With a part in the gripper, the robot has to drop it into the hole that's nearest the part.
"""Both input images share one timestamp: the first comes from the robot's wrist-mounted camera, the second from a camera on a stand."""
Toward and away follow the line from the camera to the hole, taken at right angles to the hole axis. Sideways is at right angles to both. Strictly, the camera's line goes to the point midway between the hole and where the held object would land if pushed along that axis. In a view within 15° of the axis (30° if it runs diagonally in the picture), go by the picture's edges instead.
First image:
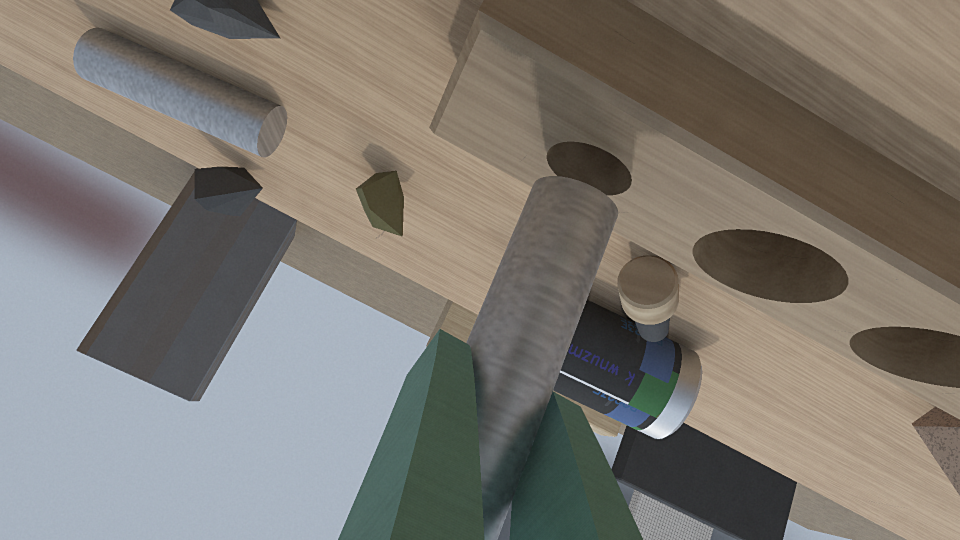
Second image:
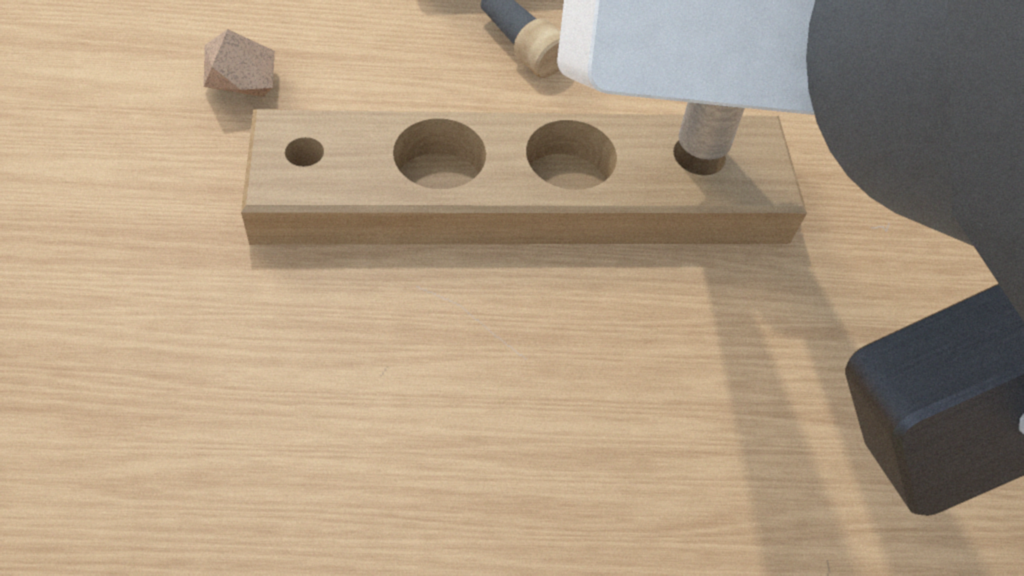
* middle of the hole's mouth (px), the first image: (588, 169)
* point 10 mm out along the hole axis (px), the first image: (571, 208)
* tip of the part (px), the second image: (705, 139)
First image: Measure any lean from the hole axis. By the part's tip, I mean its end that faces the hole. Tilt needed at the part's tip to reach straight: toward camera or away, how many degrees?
Away, 2°
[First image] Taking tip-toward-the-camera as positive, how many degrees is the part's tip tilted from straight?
2 degrees
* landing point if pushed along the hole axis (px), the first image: (588, 170)
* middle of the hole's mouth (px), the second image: (699, 154)
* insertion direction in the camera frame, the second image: [-0.08, 0.55, 0.83]
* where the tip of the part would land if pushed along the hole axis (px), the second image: (699, 154)
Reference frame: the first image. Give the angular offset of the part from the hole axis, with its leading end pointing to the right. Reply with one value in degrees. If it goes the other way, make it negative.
-1
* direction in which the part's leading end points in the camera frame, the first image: [0.38, -0.88, 0.28]
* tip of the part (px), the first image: (574, 201)
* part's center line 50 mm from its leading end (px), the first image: (485, 426)
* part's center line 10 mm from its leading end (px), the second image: (711, 119)
